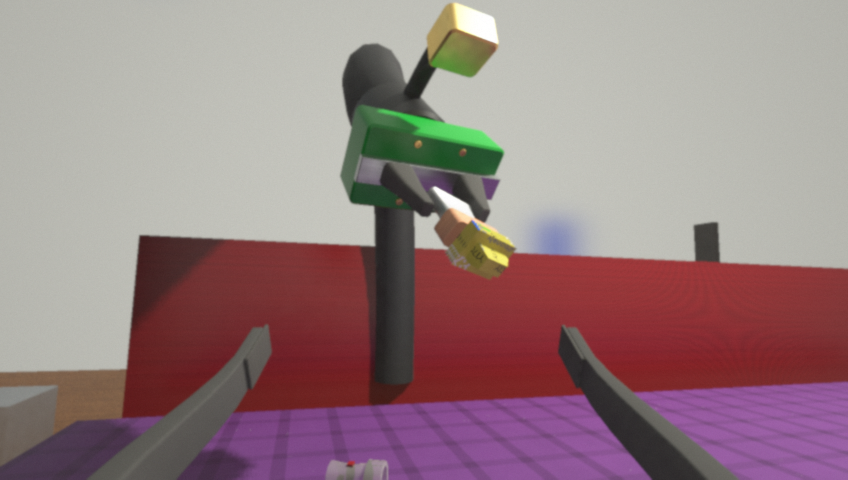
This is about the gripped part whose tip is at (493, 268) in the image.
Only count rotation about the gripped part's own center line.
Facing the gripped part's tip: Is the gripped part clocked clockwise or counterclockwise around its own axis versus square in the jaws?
clockwise
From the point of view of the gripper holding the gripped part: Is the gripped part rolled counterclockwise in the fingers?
yes
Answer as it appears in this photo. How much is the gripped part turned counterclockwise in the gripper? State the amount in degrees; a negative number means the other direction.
-18.5
